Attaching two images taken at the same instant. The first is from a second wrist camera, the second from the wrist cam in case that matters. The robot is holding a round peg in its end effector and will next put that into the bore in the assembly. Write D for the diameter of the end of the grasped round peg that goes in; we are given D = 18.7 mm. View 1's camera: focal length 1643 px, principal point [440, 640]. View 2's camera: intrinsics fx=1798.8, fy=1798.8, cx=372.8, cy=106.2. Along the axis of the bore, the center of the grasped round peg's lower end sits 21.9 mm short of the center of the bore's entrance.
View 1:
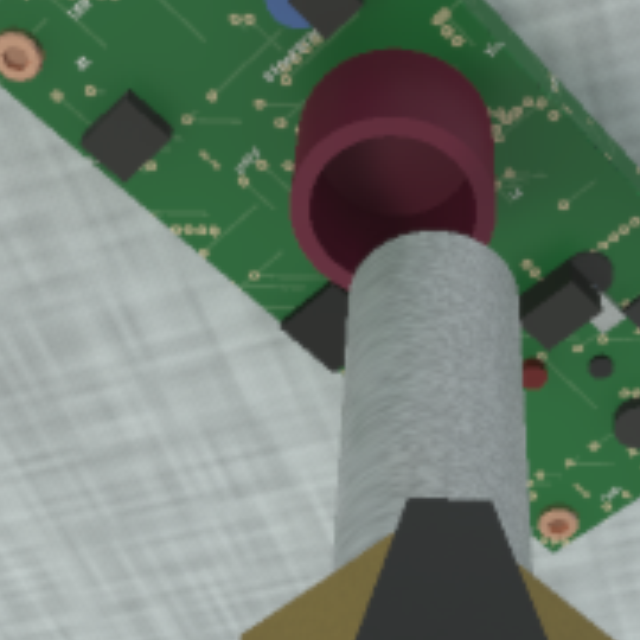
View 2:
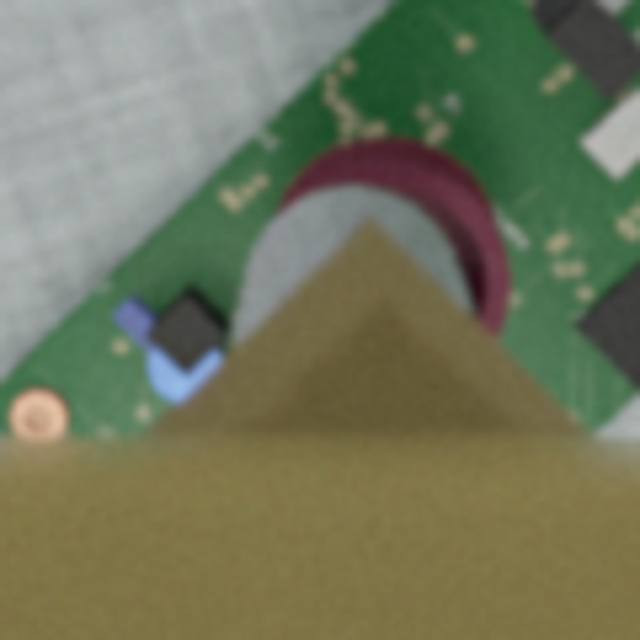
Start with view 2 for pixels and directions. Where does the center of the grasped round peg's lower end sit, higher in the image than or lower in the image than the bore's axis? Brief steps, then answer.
Leading end at [352, 291], bore at [385, 286]
Gap along the axis ≈ 21.9 mm
Pushed straight in, it lands at [356, 237]
Its miss has a component of 48.7 px toward the top of the picture
Scale that way ≈ 9.86 px/mm
Offset = 48.7 / 9.86 = 4.9 mm
Final answer: higher
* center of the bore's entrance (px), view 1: [393, 212]
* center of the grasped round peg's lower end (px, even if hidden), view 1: [433, 297]
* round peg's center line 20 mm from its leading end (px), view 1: [433, 415]
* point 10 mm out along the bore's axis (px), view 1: [391, 258]
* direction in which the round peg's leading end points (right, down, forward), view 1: [0.00, -0.74, 0.67]
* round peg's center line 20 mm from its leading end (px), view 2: [356, 354]
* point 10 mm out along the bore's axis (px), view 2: [384, 311]
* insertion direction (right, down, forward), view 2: [0.01, -0.14, 0.99]
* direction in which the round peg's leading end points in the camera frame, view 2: [-0.03, -0.14, 0.99]
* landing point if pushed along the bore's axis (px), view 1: [434, 192]
